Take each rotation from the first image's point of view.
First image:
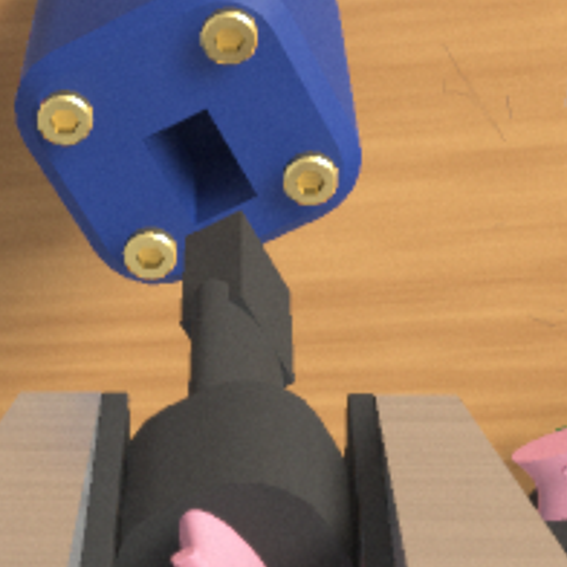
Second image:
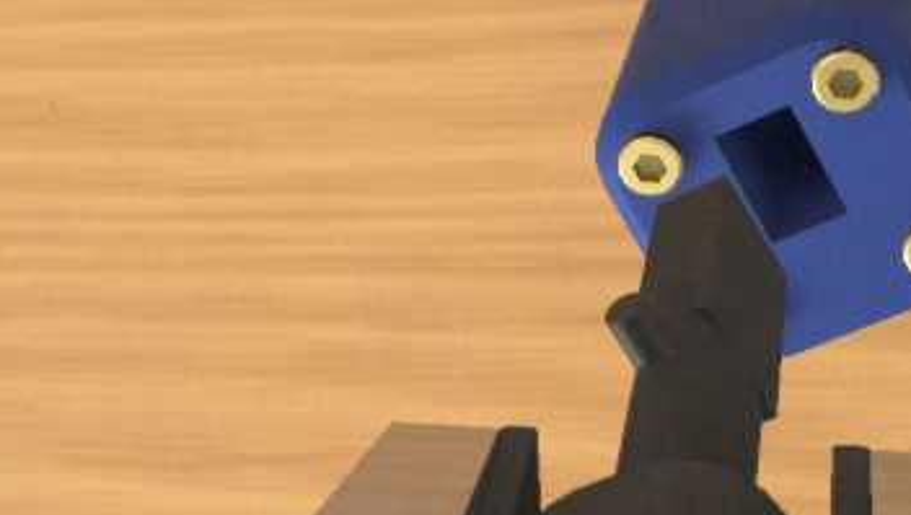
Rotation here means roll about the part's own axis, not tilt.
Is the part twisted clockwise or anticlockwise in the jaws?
anticlockwise
